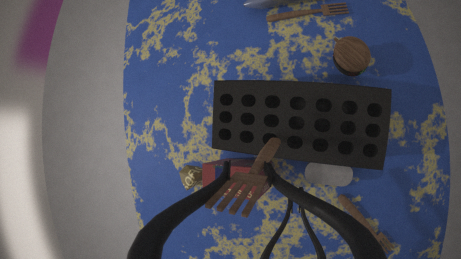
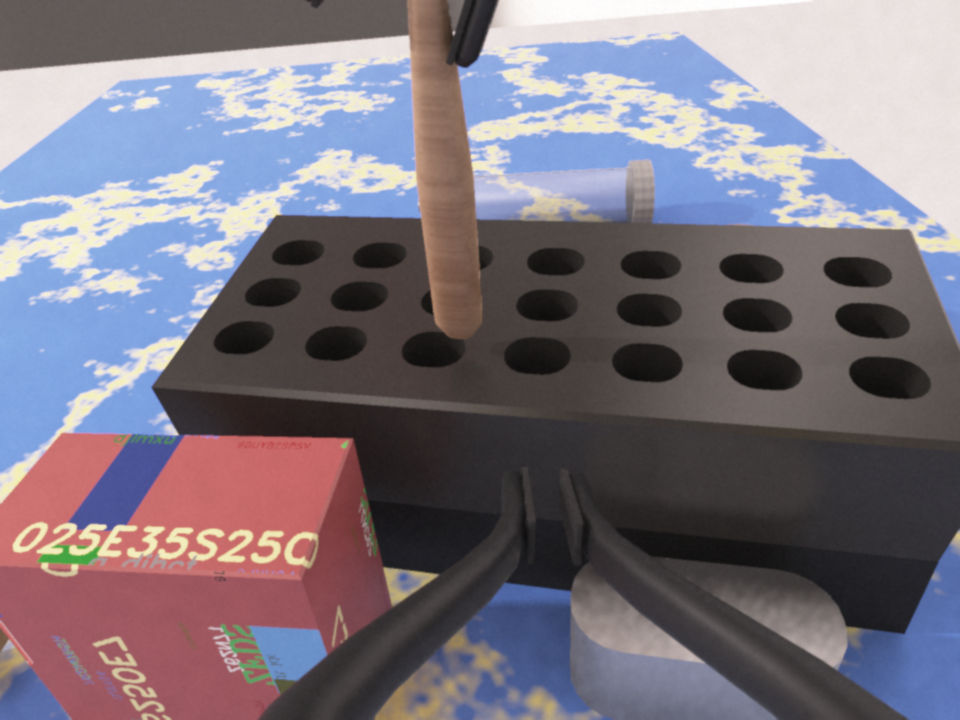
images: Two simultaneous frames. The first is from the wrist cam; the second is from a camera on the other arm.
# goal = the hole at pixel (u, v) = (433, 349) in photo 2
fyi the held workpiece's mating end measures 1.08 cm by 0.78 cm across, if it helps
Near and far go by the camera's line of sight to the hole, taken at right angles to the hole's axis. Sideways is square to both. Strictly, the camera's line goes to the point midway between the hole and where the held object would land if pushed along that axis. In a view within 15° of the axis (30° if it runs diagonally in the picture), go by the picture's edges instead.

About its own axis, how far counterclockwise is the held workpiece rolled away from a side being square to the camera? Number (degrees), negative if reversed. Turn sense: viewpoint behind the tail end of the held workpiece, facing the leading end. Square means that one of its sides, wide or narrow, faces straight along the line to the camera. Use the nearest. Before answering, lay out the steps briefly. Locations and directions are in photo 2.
Across its leading end, its midline runs from (446, 329) to (473, 332)
Square to the camera, that would run from (445, 332) to (473, 330)
So it's rolled about 16° clockwise
So: -16
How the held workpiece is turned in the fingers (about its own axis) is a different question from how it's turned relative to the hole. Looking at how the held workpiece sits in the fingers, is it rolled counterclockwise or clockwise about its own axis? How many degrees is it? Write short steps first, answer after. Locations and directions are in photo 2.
Across its leading end, its midline runs from (446, 329) to (473, 332)
Square in the fingers, that would run from (446, 329) to (473, 333)
So it's rolled about 2° counterclockwise
So: 2° counterclockwise
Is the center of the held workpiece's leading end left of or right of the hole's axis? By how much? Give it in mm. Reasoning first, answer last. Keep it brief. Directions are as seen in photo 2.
Leading end at (459, 331), hole at (433, 349)
Gap along the axis ≈ 5.6 mm
Pushed straight in, it lands at (462, 349)
Its miss has a component of 28.6 px right
Scale that way ≈ 4.29 px/mm
Offset = 28.6 / 4.29 = 6.7 mm
So: 6.7 mm right
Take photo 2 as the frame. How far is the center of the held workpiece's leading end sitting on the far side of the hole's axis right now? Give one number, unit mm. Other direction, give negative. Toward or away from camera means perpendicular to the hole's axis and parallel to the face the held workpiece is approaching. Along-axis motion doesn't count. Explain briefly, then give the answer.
Photo 2: leading end at (459, 331), hole at (433, 349)
Photo 1: leading end at (275, 140), hole at (270, 139)
Let g be the gap along the axis, d the offset away from photo 2's camera, and s the offset to the right in photo 2
s ≈ 6.7 mm
In photo 2 it looks 2.9 mm out along the axis: 0.75 g + 0.66 d - 0.02 s = 2.9
In photo 1 it looks 3.6 mm across the axis (down is positive): -0.96 d + 0.27 s = 3.6
Solving: g = 5.7 mm, d = -1.9 mm
So: -1.9
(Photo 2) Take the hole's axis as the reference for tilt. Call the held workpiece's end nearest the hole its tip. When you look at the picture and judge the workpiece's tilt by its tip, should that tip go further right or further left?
The tip should go further right.
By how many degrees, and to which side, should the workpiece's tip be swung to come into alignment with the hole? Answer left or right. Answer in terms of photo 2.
2 degrees, right
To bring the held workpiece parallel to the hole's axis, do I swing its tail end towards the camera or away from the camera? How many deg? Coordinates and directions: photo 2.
6° away
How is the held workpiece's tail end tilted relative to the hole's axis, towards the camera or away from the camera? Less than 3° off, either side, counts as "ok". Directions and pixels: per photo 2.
Towards
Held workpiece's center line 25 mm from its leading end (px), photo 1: (270, 148)
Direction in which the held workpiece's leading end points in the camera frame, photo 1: [0.37, -0.19, 0.91]
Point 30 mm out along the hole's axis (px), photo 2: (413, 241)
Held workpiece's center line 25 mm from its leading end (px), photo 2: (451, 245)
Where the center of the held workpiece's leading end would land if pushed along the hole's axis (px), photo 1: (276, 139)
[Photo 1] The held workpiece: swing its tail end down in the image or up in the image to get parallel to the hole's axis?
Up
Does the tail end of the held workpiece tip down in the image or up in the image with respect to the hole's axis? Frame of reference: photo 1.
Down
